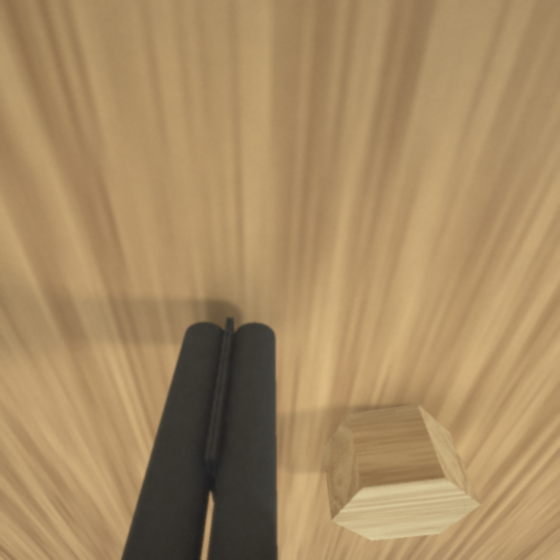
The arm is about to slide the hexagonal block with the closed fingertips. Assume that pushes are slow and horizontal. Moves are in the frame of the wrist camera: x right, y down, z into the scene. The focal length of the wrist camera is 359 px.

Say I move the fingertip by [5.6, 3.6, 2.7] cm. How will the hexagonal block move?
It slides, and turns clockwise by about 15° (seen from above).
